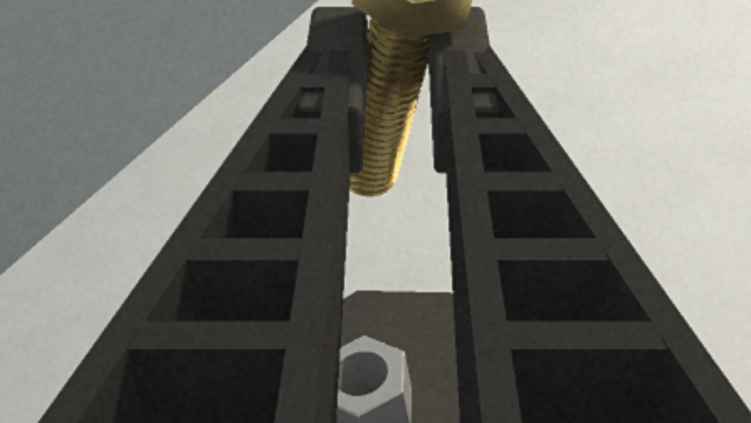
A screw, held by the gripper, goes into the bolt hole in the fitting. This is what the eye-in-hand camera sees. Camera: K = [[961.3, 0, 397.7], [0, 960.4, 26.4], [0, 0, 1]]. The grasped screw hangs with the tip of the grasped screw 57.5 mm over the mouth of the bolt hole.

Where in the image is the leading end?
(366, 174)

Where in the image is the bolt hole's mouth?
(360, 373)

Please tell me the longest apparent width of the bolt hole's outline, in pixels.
55

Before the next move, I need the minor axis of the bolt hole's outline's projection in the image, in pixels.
43

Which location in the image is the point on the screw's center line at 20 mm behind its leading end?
(383, 106)

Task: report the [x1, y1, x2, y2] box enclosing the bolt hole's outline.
[333, 351, 387, 396]

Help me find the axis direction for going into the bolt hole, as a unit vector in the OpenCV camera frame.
[0.13, 0.86, 0.50]

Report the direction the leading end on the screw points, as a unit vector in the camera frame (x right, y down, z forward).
[-0.18, 0.73, 0.66]

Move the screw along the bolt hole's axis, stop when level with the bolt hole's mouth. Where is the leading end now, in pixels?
(404, 370)

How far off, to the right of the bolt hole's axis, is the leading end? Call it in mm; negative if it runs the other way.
+9.8

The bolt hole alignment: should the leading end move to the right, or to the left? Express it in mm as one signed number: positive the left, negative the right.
+9.8

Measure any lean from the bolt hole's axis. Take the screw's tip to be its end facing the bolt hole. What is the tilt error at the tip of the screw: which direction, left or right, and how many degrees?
Left, 15°

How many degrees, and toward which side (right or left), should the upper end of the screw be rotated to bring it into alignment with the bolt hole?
15° to the left

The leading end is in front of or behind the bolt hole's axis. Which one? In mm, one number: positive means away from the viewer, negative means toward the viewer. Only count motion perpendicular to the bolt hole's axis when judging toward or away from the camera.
-2.3

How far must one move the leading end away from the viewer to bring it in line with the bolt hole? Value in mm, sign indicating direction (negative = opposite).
+2.3

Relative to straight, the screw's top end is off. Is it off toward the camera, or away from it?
toward
